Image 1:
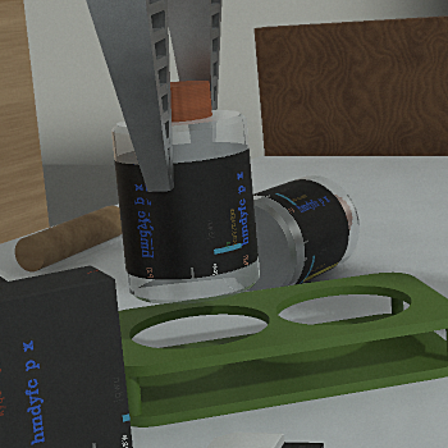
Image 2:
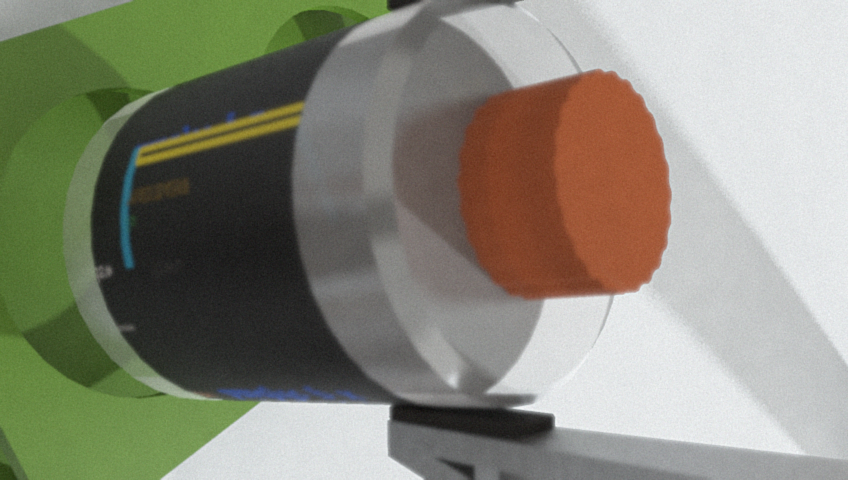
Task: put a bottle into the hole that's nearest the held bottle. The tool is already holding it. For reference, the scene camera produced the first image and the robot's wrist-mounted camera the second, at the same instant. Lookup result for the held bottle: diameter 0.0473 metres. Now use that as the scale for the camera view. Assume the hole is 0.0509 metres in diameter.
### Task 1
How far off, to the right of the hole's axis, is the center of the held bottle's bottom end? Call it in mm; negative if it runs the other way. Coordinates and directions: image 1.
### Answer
0
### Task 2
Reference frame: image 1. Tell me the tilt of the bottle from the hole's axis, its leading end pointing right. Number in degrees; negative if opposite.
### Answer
0
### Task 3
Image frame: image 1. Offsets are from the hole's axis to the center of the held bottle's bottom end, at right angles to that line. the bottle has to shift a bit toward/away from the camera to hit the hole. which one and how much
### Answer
away, 2 mm
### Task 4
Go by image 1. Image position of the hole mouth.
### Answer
(199, 325)
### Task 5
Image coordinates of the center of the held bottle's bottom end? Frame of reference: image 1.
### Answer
(194, 286)
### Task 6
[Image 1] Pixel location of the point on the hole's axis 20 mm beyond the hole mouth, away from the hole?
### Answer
(194, 272)
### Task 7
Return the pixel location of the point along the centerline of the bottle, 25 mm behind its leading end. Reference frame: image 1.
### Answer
(188, 218)
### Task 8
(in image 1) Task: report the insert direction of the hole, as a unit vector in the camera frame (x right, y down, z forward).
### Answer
[0.08, 0.99, 0.15]
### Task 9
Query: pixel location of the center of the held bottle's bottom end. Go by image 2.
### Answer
(200, 243)
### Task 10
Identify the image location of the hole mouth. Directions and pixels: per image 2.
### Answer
(145, 241)
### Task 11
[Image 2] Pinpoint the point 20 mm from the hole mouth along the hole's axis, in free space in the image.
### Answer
(219, 229)
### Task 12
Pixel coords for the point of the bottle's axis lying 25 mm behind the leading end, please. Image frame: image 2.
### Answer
(309, 227)
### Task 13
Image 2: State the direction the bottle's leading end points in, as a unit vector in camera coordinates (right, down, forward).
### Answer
[-0.75, 0.09, 0.66]
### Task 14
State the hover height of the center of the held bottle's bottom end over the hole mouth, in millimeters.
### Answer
15 mm
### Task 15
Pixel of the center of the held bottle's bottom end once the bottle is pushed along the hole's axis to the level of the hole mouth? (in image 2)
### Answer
(145, 251)
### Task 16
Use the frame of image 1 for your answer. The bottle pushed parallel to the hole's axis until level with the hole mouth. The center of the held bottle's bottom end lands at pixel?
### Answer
(198, 327)
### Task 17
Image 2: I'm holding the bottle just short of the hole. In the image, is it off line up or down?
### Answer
down
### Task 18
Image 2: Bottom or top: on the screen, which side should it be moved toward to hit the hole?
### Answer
top
